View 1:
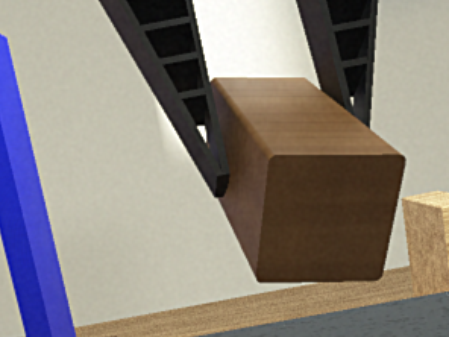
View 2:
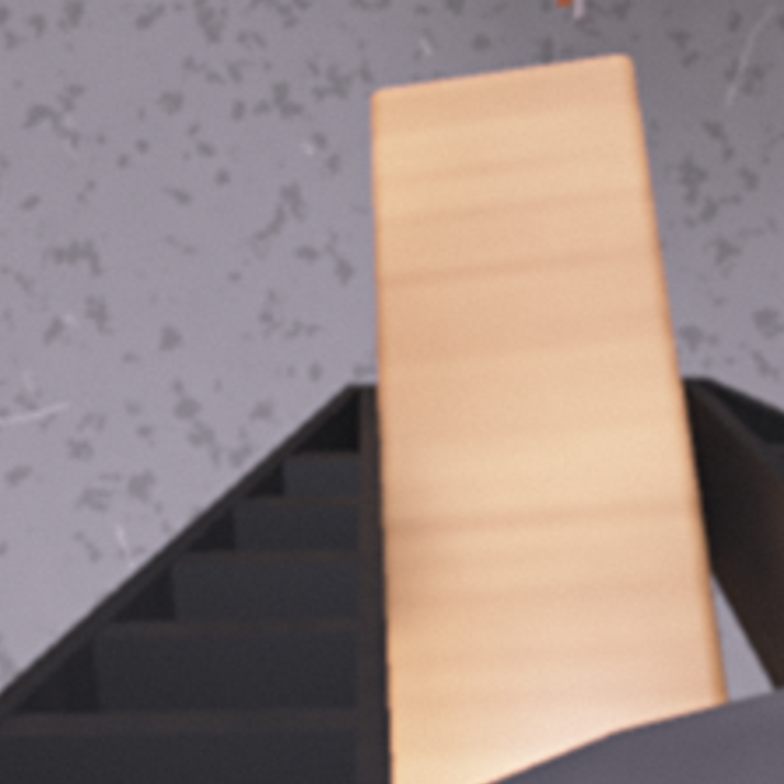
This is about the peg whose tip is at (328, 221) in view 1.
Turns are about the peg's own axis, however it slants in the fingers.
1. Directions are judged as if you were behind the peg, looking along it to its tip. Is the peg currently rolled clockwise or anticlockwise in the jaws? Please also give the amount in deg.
anticlockwise, 10.8°
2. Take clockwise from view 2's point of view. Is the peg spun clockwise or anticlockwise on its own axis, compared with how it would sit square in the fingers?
anticlockwise
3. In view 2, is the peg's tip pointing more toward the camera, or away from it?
away
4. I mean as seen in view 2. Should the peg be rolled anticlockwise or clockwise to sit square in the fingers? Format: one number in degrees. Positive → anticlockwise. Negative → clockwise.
-10.8
